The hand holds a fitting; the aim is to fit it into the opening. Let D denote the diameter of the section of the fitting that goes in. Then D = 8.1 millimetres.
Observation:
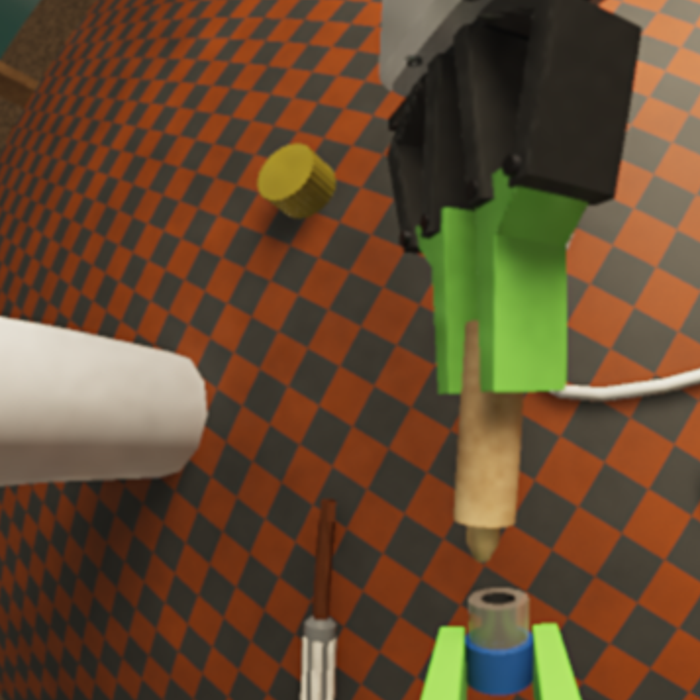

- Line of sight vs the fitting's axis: 73.4°
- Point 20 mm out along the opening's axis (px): [497, 523]
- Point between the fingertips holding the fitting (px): [498, 391]
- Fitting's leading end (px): [481, 560]
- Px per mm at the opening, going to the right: 3.9
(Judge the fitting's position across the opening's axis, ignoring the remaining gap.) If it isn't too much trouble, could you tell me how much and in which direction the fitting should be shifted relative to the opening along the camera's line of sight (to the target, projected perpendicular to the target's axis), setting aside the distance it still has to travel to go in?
3 mm away from the camera
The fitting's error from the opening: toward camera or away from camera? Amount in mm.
Toward camera, 3 mm.
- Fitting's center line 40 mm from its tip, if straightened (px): [477, 397]
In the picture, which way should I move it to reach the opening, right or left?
right
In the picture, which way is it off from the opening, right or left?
left
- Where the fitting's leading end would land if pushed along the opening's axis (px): [482, 602]
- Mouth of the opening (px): [498, 598]
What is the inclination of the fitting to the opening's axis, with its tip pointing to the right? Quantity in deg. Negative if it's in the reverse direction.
-5.1
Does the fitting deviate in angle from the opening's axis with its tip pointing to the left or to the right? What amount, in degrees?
Left, 5.1°
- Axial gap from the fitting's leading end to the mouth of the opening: 11 mm
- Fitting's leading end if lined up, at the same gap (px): [497, 556]
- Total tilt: 5.1°
